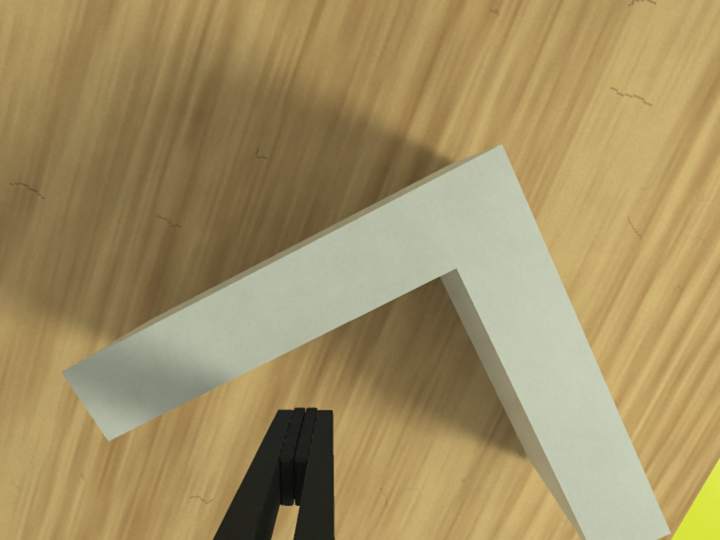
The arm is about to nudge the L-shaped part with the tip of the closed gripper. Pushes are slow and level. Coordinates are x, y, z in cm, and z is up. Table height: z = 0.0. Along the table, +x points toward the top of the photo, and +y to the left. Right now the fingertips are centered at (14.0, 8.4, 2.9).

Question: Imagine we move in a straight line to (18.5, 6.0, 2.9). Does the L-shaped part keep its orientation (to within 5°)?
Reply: No.

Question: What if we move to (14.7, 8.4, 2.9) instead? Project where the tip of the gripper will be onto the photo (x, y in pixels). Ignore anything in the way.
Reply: (305, 393)

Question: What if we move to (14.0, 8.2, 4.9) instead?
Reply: (304, 496)

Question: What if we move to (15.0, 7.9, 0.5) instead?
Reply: (337, 341)

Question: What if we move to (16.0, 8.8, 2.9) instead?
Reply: (286, 335)

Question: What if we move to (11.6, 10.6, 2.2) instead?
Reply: (218, 502)
